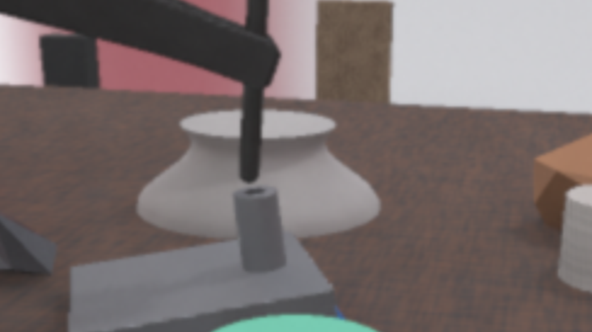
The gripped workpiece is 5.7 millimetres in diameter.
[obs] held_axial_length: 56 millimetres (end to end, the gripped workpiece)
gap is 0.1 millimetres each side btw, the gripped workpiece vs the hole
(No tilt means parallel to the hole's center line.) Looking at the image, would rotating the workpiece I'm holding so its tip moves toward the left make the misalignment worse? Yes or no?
Yes
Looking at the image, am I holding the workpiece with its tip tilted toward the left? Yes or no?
Yes
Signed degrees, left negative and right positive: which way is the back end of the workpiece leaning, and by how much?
+10.5°
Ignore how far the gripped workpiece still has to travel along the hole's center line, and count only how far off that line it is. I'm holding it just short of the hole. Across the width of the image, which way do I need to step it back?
To the right.
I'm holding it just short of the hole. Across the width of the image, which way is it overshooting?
To the left.
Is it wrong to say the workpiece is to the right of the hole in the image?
Yes
